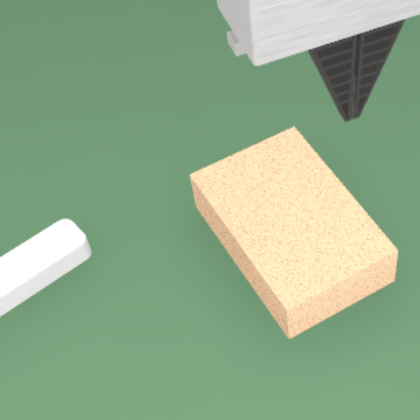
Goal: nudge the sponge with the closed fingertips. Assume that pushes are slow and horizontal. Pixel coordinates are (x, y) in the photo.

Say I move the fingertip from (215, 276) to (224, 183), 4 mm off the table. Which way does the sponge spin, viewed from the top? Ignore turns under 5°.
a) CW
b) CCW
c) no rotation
a
